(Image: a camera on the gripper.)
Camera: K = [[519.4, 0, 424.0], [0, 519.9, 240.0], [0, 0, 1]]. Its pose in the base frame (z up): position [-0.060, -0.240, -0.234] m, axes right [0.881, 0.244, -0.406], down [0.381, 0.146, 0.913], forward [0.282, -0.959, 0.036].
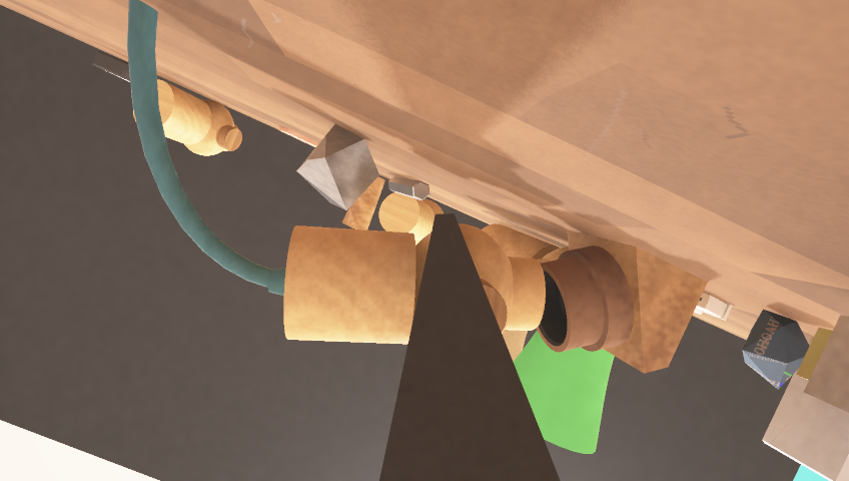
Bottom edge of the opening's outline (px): (556, 343)
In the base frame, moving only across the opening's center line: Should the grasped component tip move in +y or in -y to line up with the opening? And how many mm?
-y, 0.3 mm
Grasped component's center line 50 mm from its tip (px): (355, 285)
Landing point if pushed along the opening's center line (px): (546, 291)
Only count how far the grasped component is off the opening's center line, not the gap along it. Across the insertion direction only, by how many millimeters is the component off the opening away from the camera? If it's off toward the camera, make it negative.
-1.9 mm
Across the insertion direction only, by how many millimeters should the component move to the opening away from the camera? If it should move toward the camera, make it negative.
+1.9 mm
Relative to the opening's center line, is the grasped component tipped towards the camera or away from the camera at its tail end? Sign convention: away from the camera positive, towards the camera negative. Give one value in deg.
3
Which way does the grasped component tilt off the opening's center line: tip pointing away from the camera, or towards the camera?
Towards
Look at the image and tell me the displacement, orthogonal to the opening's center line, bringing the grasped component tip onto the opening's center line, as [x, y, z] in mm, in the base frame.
[2.6, -0.3, 4.1]
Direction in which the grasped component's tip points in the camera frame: [0.99, 0.06, 0.11]
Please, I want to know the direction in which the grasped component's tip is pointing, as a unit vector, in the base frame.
[0.93, 0.14, -0.34]
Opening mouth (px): (547, 307)
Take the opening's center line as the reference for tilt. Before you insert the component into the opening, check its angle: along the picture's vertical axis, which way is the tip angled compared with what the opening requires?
Down
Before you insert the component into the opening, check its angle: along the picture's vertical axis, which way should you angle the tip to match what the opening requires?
Up
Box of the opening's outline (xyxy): [531, 272, 565, 343]
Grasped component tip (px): (533, 294)
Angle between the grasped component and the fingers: 86°
